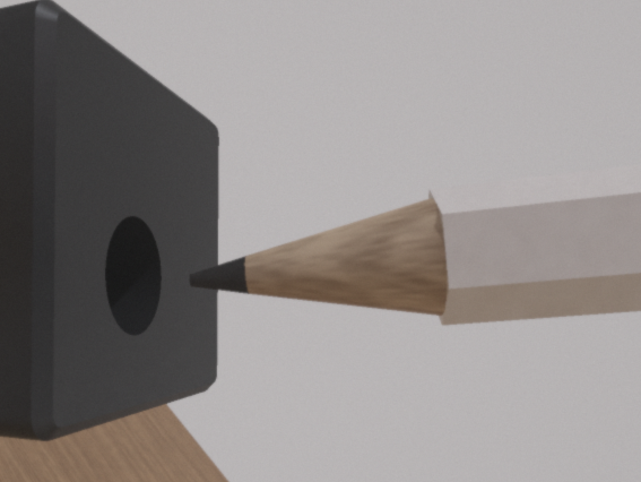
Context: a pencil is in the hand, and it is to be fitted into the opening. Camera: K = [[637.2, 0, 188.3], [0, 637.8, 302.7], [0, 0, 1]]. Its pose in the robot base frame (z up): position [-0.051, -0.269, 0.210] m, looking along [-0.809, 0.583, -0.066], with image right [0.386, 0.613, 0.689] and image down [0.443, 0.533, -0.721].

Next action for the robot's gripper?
Tilt the pencil's back end 5° toward the bottom of the picture and 10° nearer to the camera, pivoting on its leading end. Shift the pencil 0.006 m further from the camera. Then push it straight in.

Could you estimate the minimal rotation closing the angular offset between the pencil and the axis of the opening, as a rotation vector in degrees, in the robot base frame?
[1, 9, -6]

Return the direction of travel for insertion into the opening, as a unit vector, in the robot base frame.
[-0.67, -0.34, -0.66]

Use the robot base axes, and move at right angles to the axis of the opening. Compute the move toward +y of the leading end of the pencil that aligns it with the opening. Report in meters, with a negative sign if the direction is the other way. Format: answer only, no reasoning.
+0.004

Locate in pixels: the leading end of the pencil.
(190, 280)

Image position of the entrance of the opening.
(135, 275)

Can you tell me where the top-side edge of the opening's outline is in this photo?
(134, 216)

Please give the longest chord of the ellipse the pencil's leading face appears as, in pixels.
13 px

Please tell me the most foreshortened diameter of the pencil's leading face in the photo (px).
3 px

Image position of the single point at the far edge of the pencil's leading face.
(191, 280)

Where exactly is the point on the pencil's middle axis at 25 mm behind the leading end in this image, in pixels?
(522, 248)

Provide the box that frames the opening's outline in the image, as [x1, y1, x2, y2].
[105, 216, 161, 335]

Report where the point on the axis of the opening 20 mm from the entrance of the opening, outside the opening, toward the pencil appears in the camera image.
(350, 272)

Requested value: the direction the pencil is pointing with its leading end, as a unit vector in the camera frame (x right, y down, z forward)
[-0.97, 0.08, 0.22]

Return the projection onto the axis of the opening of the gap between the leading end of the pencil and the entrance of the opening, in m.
0.008 m

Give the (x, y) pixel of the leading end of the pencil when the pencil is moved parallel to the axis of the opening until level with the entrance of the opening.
(105, 281)

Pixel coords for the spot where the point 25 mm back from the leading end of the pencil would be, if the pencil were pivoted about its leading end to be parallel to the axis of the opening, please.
(537, 276)
